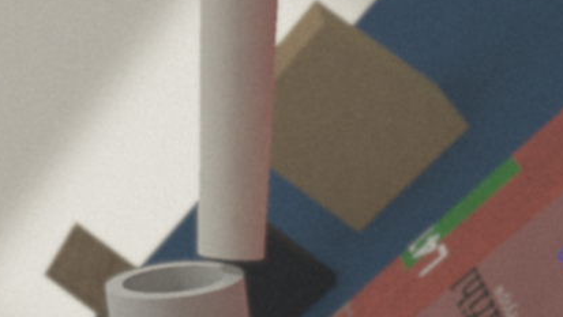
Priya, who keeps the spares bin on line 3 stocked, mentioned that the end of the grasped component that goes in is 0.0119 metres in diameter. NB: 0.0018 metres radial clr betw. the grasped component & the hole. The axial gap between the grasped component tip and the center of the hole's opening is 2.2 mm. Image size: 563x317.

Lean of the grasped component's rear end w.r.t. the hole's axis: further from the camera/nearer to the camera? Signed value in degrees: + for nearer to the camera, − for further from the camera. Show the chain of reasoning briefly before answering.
If it were straight, the grasped component would be seen about 77° from end-on
It's seen about 82° from end-on
Its rear end leans 82 - 77 = 5° further from the camera, so its tip points nearer to the camera
Answer: -5

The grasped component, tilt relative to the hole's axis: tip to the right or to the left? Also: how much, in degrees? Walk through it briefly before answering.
Tip at [230, 255]
30 mm back along its center line: [236, 56]
If it were straight, that would be at [205, 56]
The difference has a component of 32.5 px to the right
At about 6.86 px/mm, that's 32.5 / 6.86 = 4.7 mm
Its rear end leans asin(4.7 / 30) = 9° that way, so its tip points to the left
Answer: left, 9°

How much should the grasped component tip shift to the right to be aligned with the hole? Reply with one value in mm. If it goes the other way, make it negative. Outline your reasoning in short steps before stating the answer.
Tip at [230, 255], hole at [173, 278]
Gap along the axis ≈ 2.2 mm
Pushed straight in, it lands at [232, 269]
Its miss has a component of 59.8 px to the right
Scale that way ≈ 6.79 px/mm
Offset = 59.8 / 6.79 = 8.8 mm
Answer: -8.8

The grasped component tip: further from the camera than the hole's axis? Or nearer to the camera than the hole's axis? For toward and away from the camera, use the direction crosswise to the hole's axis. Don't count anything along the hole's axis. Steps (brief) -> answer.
Tip at [230, 255], hole at [173, 278]
Gap along the axis ≈ 2.2 mm
Pushed straight in, it lands at [232, 269]
Its miss has a component of 3.9 px further from the camera
Scale that way ≈ 1.65 px/mm
Offset = 3.9 / 1.65 = 2.4 mm
Answer: further

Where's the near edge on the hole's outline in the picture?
[172, 292]

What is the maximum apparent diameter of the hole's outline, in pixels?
105 px

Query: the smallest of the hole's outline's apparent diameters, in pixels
26 px

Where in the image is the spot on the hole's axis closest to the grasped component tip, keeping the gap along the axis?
[171, 264]

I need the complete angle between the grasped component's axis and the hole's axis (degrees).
10°
